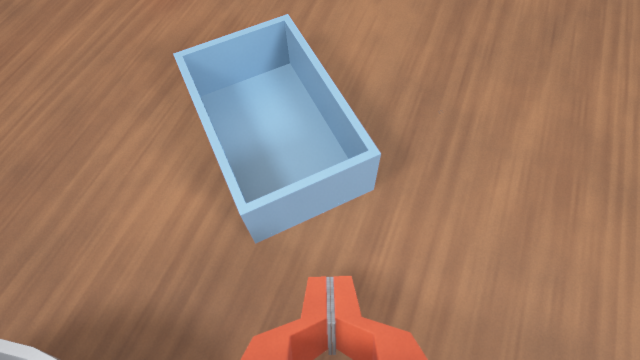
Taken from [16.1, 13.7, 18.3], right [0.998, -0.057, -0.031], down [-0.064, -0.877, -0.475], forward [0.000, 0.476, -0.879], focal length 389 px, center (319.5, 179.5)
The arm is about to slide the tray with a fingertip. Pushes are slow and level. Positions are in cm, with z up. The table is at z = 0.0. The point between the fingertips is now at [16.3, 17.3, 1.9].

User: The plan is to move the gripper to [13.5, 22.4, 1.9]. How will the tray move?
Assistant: It slides, and turns clockwise by about 10° (seen from above).
